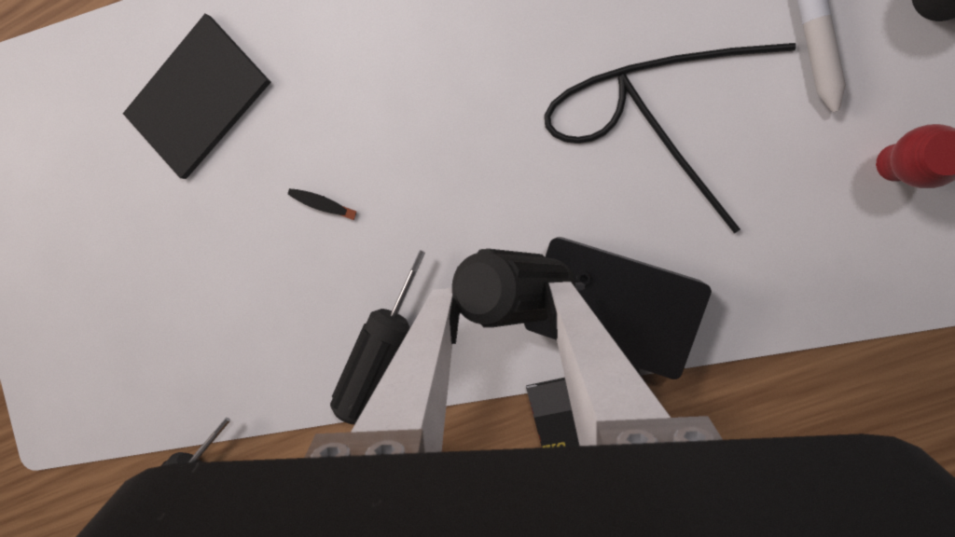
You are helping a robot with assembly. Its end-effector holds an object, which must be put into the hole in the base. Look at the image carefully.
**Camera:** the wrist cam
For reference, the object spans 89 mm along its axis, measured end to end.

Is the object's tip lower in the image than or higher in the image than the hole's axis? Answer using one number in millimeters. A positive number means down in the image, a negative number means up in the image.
1.9
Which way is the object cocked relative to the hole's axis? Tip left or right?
right
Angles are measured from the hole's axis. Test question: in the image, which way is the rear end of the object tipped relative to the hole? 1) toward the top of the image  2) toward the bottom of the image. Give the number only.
1
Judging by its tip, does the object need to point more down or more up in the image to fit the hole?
up
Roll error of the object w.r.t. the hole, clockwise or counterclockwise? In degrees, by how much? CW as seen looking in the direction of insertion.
Hard to tell from this view: probably between 6° counterclockwise and 38° counterclockwise. I'd look again from closer, or from another side.
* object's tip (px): x=581, y=286
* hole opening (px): x=583, y=278
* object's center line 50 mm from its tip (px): x=532, y=287
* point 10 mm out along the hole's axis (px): x=583, y=281
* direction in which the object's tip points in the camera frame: [0.48, 0.02, 0.88]
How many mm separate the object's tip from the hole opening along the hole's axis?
Can't tell exactly from nearly end-on: probably 0 to 20 mm. A side view would help.
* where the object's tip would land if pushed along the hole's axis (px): x=582, y=283
